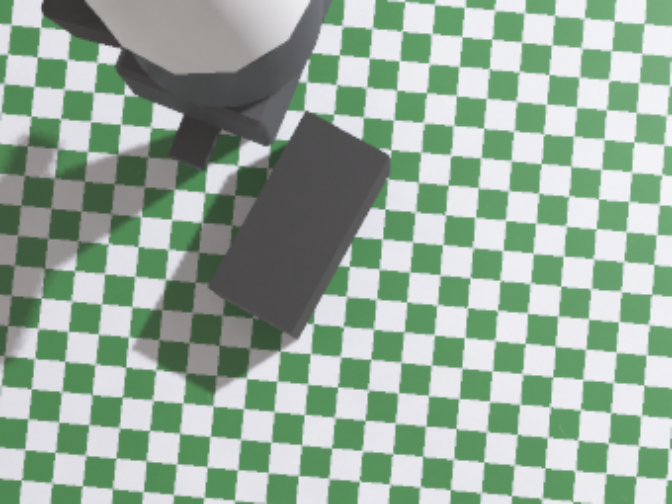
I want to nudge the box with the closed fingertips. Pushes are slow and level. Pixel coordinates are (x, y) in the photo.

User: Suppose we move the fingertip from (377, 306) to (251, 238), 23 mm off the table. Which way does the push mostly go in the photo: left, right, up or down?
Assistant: left

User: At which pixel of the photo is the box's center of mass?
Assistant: (302, 228)

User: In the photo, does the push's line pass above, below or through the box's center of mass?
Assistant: Below it

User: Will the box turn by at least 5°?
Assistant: Yes.
